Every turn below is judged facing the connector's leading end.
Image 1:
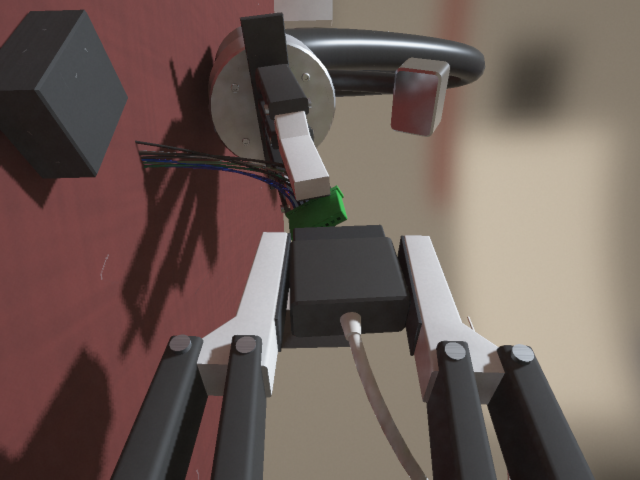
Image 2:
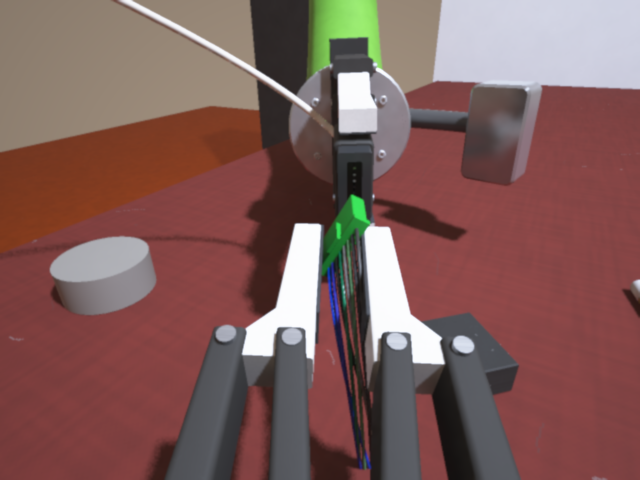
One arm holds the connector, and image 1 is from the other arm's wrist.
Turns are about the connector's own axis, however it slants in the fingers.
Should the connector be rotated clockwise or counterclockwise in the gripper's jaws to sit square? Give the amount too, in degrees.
clockwise, 26 degrees
